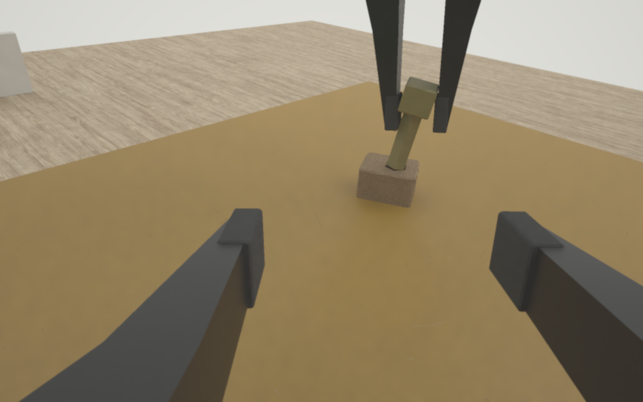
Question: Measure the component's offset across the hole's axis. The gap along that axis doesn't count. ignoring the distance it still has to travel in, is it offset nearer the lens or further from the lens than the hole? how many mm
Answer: nearer the lens, 2.7 mm

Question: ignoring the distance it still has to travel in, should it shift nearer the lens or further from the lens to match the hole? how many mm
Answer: further from the lens, 2.7 mm

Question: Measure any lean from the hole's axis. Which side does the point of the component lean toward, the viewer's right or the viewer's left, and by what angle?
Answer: The viewer's left, 8.7°

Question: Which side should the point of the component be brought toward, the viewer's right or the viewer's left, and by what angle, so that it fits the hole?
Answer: The viewer's right, 8.7°
